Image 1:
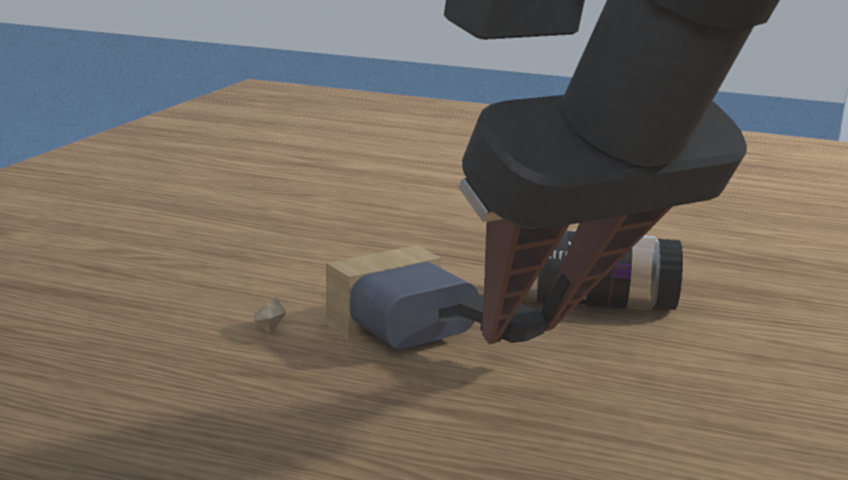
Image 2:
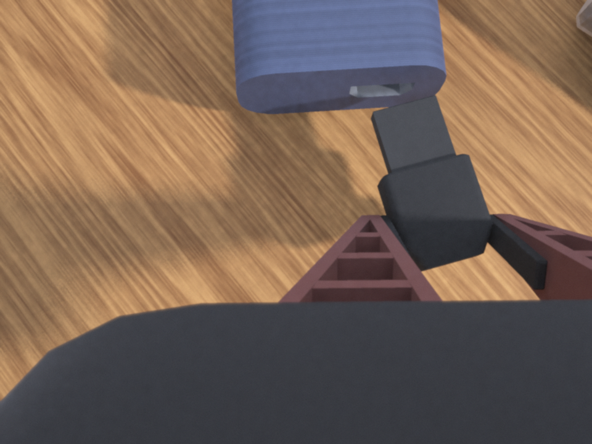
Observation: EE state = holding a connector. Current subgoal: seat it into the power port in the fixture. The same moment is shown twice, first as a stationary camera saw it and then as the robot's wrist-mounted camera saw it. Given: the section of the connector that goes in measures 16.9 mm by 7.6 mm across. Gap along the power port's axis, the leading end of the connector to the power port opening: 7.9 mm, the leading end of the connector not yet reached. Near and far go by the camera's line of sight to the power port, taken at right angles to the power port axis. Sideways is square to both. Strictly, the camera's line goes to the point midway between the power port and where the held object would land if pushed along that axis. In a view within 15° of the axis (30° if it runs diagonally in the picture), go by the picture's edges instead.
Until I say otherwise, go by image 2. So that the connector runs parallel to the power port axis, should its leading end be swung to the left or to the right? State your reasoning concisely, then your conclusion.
Leading end at (401, 108)
30 mm back along its center line: (437, 216)
If it were straight, that would be at (413, 221)
The difference has a component of 24.6 px to the right
At about 4.06 px/mm, that's 24.6 / 4.06 = 6.1 mm
Its back end leans asin(6.1 / 30) = 12° that way, so its leading end points to the left
Final answer: right

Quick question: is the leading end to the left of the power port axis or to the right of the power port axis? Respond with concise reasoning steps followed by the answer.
Leading end at (401, 108), power port at (381, 90)
Gap along the axis ≈ 7.9 mm
Pushed straight in, it lands at (398, 80)
Its miss has a component of 18.7 px to the right
Scale that way ≈ 3.77 px/mm
Offset = 18.7 / 3.77 = 5.0 mm
Final answer: right

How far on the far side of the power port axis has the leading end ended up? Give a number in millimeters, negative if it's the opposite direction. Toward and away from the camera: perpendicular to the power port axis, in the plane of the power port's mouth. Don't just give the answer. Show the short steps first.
Image 2: leading end at (401, 108), power port at (381, 90)
Image 1: leading end at (468, 305), power port at (452, 312)
Let g be the gap along the axis, d the offset away from image 2's camera, and s the offset to the right in image 2
s ≈ 5.0 mm
In image 2 it looks 5.2 mm out along the axis: 0.92 g + 0.38 d - 0.01 s = 5.2
In image 1 it looks -7.2 mm across the axis (down is positive): 0.7 d - 0.71 s = -7.2
Solving: g = 7.9 mm, d = -5.2 mm
Final answer: -5.2
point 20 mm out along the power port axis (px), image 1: (476, 326)
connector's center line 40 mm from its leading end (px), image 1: (532, 329)
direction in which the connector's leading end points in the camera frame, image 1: [-0.73, -0.24, 0.64]
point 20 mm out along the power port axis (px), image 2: (387, 160)
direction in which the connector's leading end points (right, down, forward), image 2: [-0.27, -0.95, 0.19]
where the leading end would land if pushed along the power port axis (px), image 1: (459, 300)

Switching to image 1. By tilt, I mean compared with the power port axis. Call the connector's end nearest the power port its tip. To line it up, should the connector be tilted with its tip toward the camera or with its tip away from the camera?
Tilt it 10° with its tip away from the camera.

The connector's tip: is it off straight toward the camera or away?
Toward, by 10°.
